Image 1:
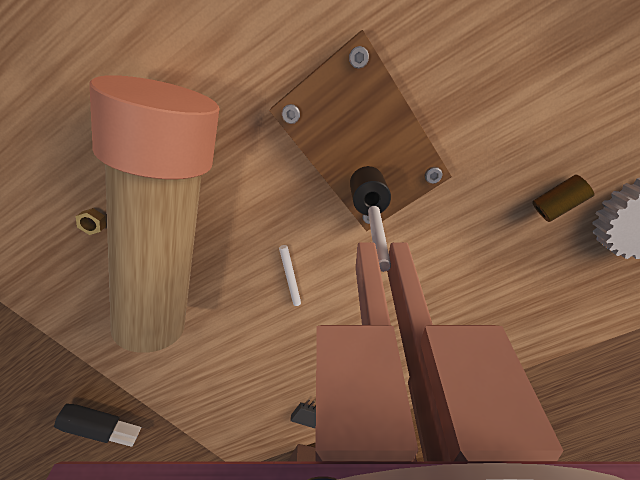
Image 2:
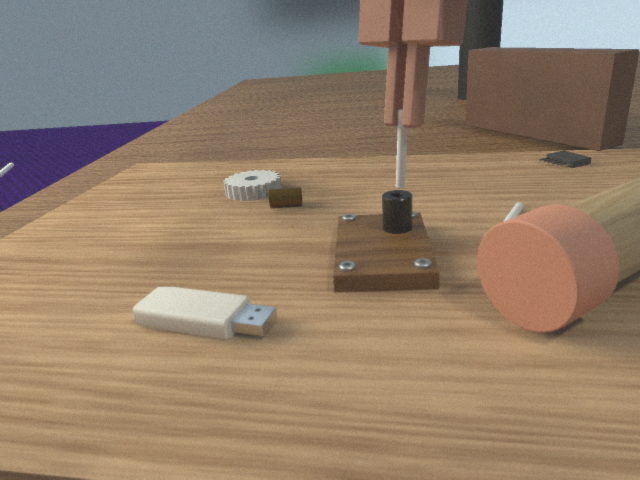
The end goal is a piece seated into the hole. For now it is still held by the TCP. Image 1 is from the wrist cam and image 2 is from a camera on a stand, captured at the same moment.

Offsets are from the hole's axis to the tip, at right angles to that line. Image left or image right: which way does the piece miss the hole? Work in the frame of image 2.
Image right
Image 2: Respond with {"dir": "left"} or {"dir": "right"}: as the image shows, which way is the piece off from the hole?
{"dir": "right"}
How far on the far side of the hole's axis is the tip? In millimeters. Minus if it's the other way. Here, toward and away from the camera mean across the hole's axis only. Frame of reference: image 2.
3.0
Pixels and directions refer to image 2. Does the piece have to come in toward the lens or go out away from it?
in
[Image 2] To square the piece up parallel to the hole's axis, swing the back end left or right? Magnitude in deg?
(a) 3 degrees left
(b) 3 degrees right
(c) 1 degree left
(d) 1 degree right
a
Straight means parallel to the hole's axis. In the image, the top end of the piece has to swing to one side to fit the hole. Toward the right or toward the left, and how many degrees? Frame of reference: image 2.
Toward the left, 3°
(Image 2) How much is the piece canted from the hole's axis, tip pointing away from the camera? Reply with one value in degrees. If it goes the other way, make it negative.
2
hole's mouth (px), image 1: [372, 199]
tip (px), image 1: [373, 210]
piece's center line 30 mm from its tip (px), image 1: [382, 257]
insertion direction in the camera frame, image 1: [0.00, -0.51, 0.86]
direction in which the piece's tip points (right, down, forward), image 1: [0.06, -0.51, 0.86]
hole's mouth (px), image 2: [397, 194]
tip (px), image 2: [400, 187]
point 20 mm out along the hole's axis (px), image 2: [396, 150]
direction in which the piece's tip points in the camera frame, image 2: [0.03, 0.90, 0.44]
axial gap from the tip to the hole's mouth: 2.4 mm
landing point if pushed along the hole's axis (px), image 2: [400, 192]
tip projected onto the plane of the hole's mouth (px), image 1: [372, 207]
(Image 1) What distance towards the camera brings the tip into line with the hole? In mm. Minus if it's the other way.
3.2
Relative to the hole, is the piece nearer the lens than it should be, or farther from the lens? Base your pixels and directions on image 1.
Farther
